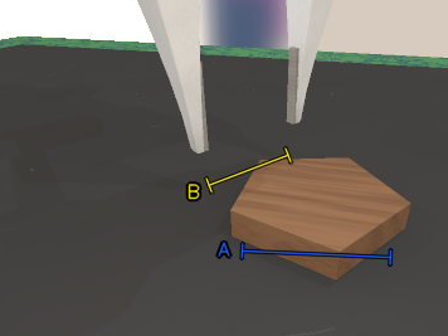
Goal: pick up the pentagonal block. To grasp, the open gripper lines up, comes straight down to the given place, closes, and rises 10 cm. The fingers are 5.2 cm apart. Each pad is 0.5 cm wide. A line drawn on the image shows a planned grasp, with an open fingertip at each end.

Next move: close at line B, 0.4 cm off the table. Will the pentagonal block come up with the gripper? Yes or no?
No
